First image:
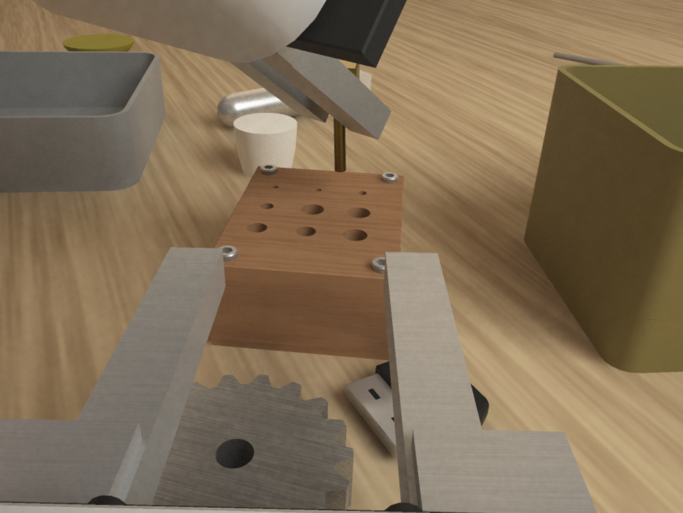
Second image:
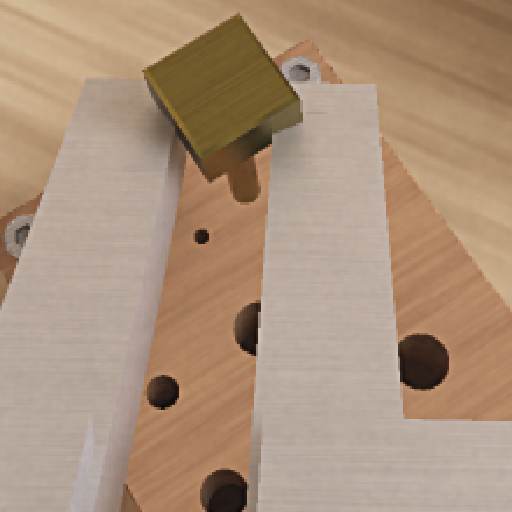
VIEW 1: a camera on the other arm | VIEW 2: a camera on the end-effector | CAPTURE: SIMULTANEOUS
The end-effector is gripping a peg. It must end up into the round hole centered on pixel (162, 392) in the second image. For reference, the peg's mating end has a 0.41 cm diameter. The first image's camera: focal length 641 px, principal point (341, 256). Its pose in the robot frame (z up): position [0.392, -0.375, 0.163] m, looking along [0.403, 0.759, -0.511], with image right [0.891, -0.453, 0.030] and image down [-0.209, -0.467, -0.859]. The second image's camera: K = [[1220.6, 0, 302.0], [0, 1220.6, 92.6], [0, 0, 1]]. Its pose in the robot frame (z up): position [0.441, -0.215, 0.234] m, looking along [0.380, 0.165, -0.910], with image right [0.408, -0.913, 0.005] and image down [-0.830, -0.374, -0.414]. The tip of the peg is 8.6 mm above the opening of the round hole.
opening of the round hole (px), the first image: (266, 206)
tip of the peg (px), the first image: (340, 169)
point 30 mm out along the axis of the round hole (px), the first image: (264, 122)
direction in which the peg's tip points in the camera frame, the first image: [0.02, 0.86, 0.51]
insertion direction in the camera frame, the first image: [-0.03, 0.86, 0.51]
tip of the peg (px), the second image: (245, 189)
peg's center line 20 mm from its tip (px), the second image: (233, 139)
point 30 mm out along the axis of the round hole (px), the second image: (136, 342)
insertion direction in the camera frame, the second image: [0.00, 0.41, 0.91]
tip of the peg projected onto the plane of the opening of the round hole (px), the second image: (248, 209)
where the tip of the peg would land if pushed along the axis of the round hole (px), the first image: (339, 191)
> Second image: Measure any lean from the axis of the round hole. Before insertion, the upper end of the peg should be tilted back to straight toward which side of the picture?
Right
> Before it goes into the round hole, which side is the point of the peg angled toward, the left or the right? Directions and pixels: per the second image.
It's angled toward the right.
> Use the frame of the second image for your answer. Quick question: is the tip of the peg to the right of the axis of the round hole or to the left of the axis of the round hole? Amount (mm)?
18.0 mm right
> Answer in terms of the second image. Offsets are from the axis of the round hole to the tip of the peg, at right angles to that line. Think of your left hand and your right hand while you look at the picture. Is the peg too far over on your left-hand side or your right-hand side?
It's too far over on the right-hand side.
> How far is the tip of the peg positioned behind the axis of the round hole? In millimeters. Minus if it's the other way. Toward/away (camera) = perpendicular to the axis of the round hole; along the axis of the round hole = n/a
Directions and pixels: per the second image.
22.4
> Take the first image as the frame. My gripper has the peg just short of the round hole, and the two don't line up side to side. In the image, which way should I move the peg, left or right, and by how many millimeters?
Left, 26.0 mm
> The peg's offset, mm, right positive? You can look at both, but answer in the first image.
26.0 mm
